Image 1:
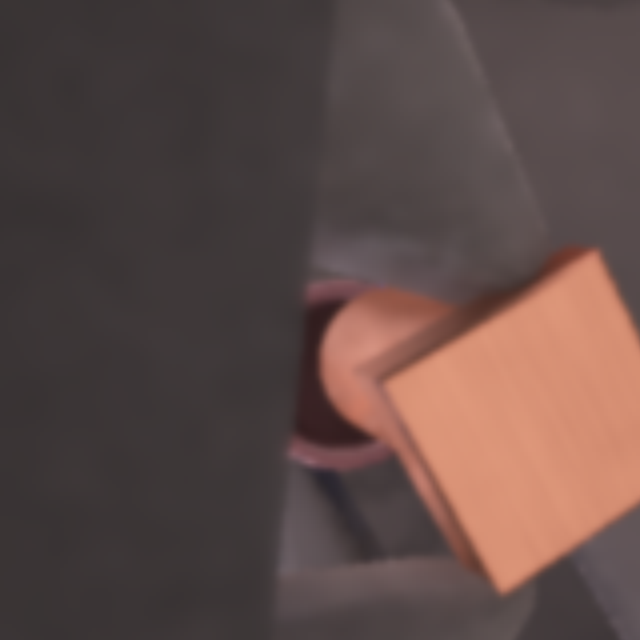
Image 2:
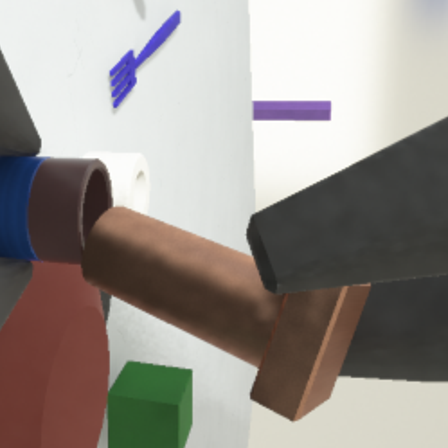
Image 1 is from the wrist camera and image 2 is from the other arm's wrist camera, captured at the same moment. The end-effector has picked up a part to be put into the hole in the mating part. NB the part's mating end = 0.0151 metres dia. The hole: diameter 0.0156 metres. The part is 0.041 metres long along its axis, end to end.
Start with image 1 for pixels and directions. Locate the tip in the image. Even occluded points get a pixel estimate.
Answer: (397, 360)
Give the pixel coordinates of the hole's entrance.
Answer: (342, 375)
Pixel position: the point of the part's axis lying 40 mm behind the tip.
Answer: (545, 423)
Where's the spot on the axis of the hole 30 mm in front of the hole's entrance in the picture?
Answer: (287, 390)
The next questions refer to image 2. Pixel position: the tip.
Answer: (108, 246)
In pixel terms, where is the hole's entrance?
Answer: (97, 212)
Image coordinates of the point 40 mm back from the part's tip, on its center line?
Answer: (331, 344)
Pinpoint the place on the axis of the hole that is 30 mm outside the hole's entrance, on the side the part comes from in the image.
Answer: (268, 223)
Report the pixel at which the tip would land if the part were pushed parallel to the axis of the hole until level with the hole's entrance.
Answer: (92, 244)
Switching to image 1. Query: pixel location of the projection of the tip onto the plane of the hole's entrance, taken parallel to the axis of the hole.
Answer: (400, 359)
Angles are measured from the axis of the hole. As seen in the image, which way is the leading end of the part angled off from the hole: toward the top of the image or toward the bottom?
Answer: top
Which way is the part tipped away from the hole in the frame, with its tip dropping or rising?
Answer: rising
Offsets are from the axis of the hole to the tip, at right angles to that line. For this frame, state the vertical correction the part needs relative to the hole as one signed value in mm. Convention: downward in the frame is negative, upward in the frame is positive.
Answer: -1.6 mm
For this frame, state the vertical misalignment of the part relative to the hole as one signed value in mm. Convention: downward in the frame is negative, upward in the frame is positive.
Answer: +1.6 mm
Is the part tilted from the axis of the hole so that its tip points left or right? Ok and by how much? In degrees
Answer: left, 22 degrees
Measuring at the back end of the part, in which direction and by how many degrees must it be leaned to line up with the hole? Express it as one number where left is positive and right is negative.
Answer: +22°
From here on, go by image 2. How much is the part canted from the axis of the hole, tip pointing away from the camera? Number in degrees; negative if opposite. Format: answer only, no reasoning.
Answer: +16
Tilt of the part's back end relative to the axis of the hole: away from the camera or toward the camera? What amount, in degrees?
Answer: toward, 16 degrees
